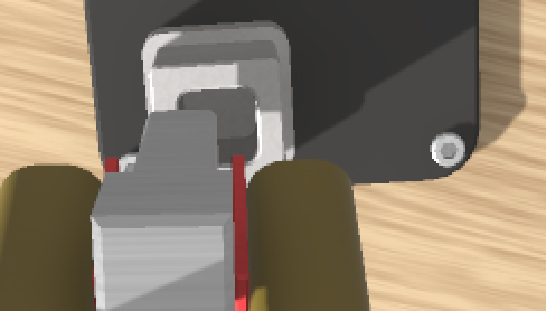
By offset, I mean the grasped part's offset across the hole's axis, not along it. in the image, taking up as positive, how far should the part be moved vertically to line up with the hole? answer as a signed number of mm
+0.8 mm

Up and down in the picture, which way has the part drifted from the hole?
Down

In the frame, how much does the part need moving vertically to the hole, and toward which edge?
0.8 mm, toward the top edge

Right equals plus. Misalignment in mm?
-5.0 mm

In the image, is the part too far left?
Yes
